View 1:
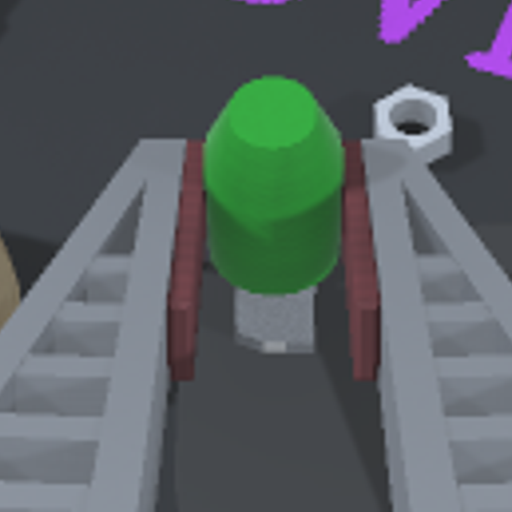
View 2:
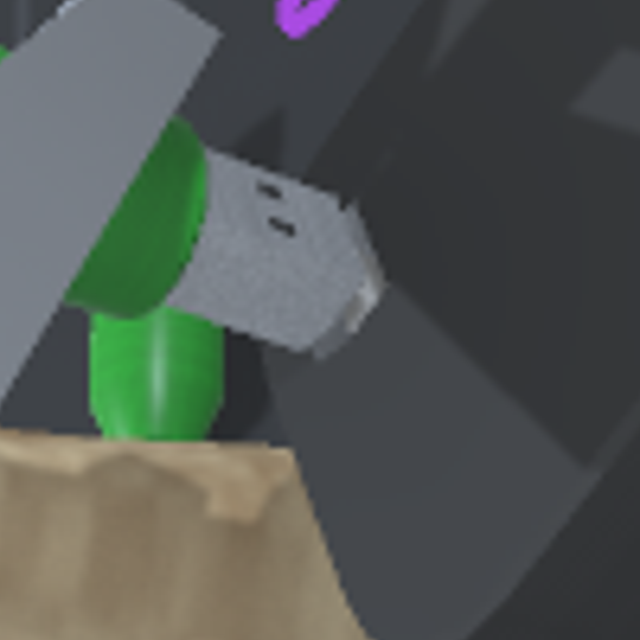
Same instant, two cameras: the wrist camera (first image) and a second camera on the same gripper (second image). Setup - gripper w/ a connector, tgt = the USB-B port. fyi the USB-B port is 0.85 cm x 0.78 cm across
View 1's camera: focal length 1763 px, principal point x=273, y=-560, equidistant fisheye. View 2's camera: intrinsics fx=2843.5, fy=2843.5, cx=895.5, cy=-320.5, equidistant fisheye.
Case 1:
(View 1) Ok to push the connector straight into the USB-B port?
Yes. It's lined up and straight, so slide it straight in.
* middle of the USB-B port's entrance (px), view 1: x=274, y=317
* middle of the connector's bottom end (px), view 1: x=275, y=310
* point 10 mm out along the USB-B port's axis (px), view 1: x=273, y=262
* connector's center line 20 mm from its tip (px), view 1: x=273, y=191
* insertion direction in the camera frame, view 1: [0.01, 0.87, 0.49]
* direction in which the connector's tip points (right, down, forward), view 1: [0.01, 0.88, 0.48]
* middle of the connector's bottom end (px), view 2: x=323, y=280
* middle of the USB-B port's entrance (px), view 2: x=337, y=287
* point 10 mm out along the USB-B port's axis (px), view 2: x=200, y=240
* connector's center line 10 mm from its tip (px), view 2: x=185, y=231
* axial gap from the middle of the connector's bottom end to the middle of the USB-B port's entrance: 1.1 mm
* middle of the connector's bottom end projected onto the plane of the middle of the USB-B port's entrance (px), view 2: x=337, y=285
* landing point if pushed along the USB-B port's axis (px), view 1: x=275, y=316
